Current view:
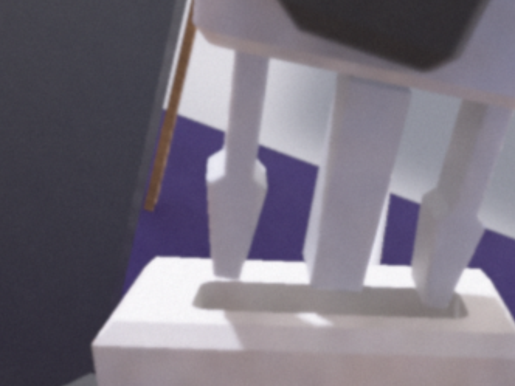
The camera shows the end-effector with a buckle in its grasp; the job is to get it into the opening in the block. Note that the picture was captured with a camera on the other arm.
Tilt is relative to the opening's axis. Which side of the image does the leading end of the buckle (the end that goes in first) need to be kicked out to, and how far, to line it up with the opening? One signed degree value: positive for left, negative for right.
-10°
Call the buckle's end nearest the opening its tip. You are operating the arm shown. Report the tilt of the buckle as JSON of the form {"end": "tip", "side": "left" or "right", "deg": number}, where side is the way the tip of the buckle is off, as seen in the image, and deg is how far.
{"end": "tip", "side": "left", "deg": 10}
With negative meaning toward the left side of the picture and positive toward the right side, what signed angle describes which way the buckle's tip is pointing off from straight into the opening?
-10°
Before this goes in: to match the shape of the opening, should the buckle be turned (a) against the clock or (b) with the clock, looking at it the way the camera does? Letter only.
b
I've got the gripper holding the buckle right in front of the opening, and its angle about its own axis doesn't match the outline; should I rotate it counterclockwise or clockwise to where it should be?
Rotate it 7° clockwise.
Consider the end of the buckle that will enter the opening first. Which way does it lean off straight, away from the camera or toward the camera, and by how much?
Away from the camera, 6°
